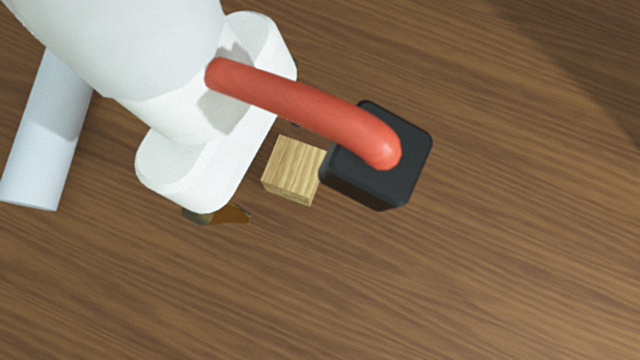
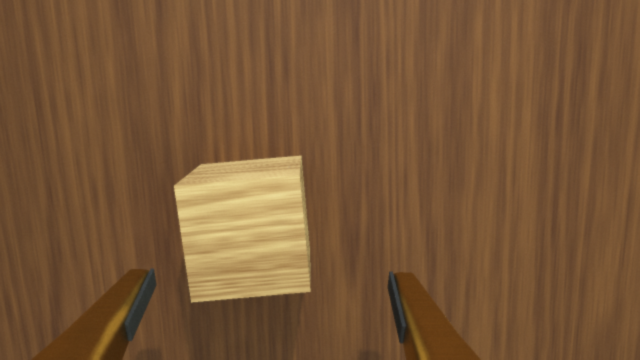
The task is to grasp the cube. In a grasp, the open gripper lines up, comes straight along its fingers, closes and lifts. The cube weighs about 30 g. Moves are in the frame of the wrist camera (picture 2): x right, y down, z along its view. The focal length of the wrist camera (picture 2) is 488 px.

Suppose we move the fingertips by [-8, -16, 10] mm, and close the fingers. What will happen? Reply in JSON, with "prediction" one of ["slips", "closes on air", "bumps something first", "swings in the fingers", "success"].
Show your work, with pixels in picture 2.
Open fingertips: [141, 221] and [359, 225]
Their height above the table: 21 mm
Way in: clear.
The fingers overlap it by 18 mm from their tips.
Width at the pads: 37 mm
Once gripped, the pads press on it about 5° from head-on.
Weight: about 30 g
Center of mass: [251, 222]
The pads can hold that.
Answer: {"prediction": "success"}

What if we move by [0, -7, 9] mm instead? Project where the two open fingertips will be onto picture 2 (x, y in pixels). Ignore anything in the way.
[165, 248] and [385, 251]

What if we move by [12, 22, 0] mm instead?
[195, 348] and [427, 349]

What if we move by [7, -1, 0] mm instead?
[179, 272] and [411, 275]

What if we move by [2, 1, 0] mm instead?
[161, 280] and [394, 282]

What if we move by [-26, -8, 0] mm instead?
[72, 249] and [306, 252]

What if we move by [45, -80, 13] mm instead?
[303, 29] and [515, 35]

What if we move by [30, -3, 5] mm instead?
[254, 263] and [477, 266]

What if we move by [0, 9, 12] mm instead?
[168, 295] and [383, 298]
